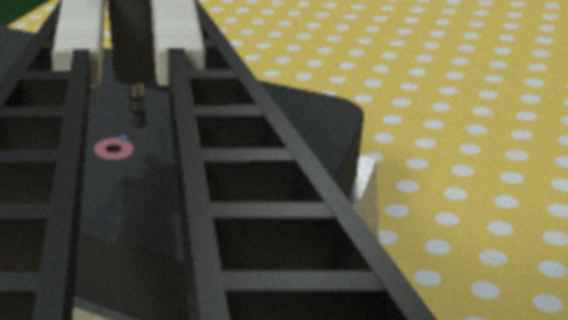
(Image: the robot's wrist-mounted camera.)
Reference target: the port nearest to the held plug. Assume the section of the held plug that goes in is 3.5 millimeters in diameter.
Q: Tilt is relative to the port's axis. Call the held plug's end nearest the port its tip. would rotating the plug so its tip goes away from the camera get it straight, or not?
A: no

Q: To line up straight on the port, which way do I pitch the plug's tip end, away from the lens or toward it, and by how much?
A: Toward the lens, 3°

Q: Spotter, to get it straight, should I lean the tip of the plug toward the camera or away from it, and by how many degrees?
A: Toward the camera, 3°

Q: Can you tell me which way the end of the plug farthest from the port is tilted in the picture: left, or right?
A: Left

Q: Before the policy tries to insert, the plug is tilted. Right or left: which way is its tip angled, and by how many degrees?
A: Right, 4 degrees

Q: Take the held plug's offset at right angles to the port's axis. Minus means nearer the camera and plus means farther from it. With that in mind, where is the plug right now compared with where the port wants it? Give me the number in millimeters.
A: -2 mm

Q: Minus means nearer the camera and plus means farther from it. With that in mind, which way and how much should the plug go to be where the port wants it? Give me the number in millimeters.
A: +2 mm

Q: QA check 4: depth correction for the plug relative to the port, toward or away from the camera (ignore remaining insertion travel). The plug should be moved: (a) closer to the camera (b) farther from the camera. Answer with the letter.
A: b

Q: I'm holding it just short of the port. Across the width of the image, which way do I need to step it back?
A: To the left.
